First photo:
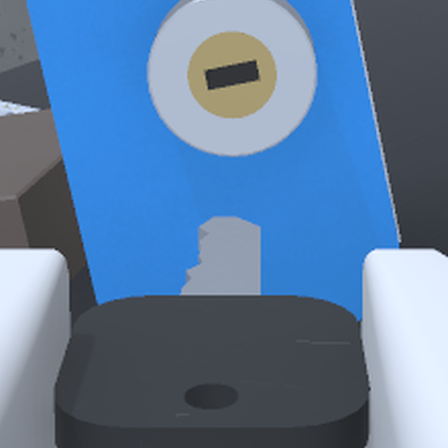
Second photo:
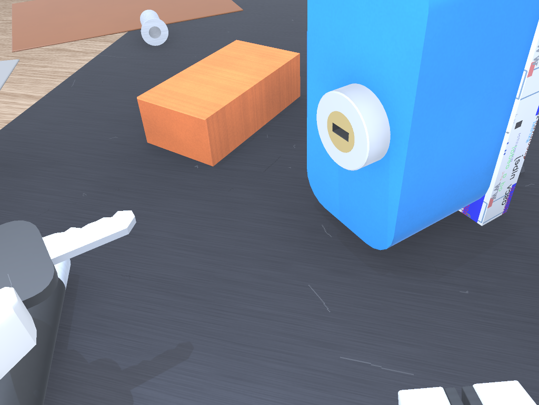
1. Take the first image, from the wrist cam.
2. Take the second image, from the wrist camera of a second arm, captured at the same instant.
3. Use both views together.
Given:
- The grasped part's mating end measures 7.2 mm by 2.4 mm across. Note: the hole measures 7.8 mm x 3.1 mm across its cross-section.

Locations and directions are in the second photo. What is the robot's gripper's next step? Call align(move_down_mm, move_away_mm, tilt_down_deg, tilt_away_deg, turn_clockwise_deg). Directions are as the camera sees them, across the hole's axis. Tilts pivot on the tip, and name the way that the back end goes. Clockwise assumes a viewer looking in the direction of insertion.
align(-0.5, 0.6, 0, 0, -12)
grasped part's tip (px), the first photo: (225,228)
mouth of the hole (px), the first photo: (232,75)
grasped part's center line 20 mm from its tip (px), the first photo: (219,308)
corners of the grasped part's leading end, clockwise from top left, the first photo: (214,216), (235,216), (235,239), (214,239)
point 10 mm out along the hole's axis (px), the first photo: (230,91)
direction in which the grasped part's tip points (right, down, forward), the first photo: [0.00, -0.16, 0.99]
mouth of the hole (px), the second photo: (340,132)
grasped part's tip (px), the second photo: (133,216)
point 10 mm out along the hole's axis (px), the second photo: (313,142)
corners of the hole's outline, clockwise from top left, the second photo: (332,122), (349,133), (348,142), (332,131)
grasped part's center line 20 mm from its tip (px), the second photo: (52,249)
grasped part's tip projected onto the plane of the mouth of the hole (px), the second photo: (342,133)
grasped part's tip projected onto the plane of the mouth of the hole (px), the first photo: (237,74)
